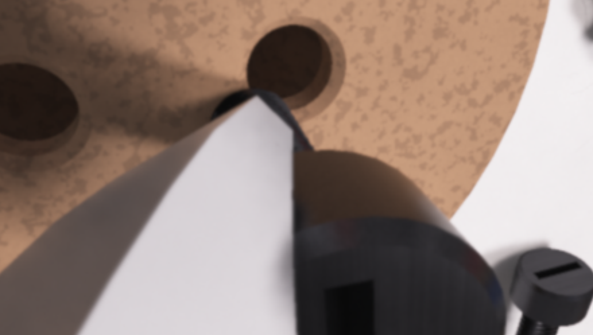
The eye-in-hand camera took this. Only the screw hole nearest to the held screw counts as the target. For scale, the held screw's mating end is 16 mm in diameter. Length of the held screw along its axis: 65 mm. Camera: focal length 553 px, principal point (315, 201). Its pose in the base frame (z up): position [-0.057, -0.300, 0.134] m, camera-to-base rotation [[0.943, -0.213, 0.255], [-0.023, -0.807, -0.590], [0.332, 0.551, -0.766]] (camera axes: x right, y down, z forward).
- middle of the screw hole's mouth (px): (293, 73)
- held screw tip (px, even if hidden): (251, 128)
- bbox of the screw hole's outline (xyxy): [248, 27, 336, 115]
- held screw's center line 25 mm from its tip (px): (273, 185)
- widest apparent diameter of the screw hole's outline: 92 px
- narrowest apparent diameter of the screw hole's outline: 82 px
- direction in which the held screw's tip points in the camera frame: [-0.23, -0.45, 0.86]
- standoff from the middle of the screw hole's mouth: 1 mm
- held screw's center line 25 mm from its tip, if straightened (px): (291, 202)
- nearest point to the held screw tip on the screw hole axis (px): (295, 76)
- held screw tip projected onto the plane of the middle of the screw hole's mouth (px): (249, 124)
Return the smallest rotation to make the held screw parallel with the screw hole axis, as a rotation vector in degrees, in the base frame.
[8, 5, 0]
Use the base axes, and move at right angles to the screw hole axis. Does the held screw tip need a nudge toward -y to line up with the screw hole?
no
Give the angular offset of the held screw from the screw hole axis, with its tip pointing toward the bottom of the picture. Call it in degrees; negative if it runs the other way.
+8
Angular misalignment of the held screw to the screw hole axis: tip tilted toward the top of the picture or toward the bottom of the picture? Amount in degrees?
8 degrees down
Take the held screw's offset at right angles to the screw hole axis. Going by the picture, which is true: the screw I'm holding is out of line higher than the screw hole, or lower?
lower
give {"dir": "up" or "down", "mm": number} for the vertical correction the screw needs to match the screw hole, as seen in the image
{"dir": "up", "mm": 9}
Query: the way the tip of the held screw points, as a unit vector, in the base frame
[0.09, -0.14, -0.99]
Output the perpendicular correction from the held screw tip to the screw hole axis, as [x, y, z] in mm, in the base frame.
[9.1, 8.7, 0.0]
